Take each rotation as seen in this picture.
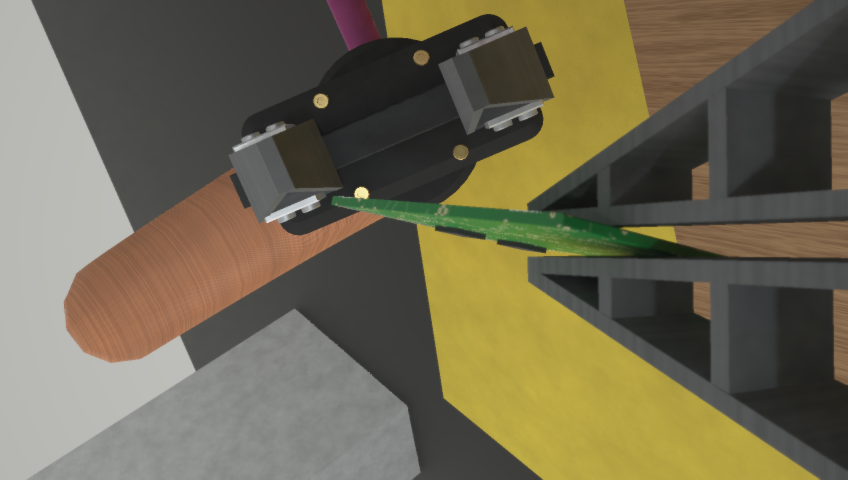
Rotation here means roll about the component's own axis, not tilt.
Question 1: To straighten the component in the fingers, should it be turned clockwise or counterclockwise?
counterclockwise
